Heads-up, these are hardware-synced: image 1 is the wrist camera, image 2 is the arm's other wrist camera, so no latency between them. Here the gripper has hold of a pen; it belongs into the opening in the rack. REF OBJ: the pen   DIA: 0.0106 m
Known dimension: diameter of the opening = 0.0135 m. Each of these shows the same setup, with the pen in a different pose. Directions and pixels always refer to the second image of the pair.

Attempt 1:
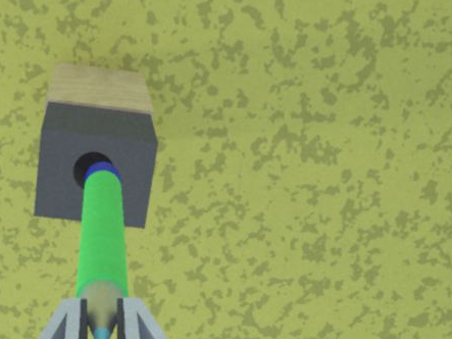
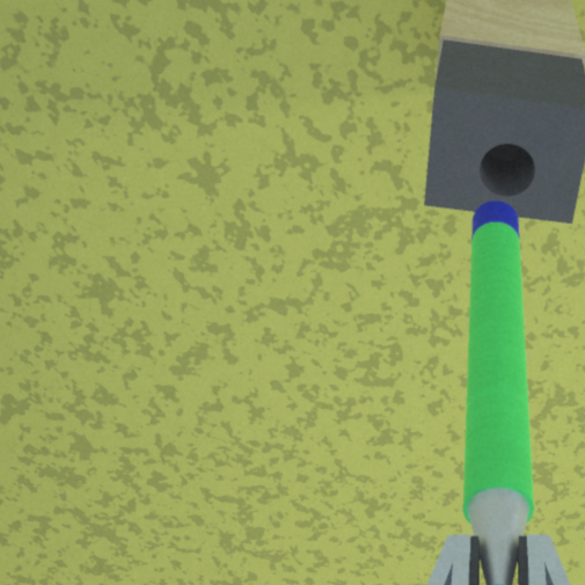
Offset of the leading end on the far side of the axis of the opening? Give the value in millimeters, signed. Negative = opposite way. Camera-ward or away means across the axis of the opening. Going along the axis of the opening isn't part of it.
+3.8
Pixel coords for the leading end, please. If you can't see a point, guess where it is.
x=495, y=219
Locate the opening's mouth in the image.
x=507, y=170
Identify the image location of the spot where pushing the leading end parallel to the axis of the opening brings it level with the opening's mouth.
x=495, y=185

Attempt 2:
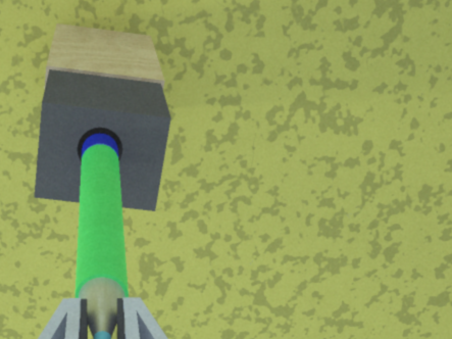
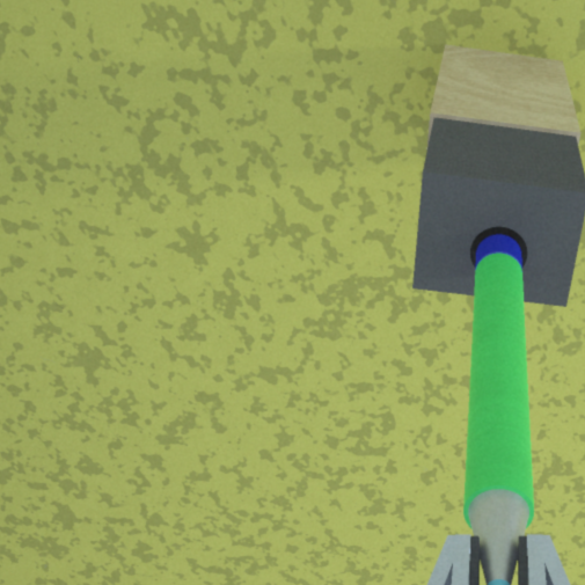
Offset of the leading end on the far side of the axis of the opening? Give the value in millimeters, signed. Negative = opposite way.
0.0
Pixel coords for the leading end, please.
x=498, y=253
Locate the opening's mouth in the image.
x=498, y=253
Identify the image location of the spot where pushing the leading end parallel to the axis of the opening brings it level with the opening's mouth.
x=498, y=253

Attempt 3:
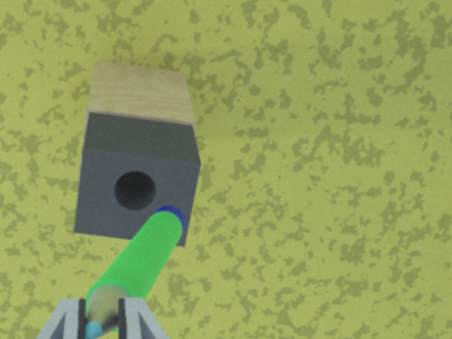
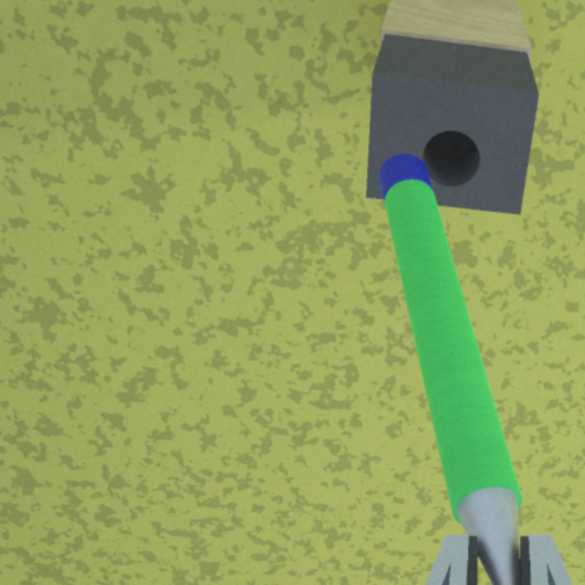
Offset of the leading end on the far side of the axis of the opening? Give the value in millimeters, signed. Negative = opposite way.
-1.9
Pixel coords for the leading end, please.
x=402, y=172
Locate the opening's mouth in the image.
x=451, y=159
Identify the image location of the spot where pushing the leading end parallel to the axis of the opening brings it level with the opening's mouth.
x=406, y=146
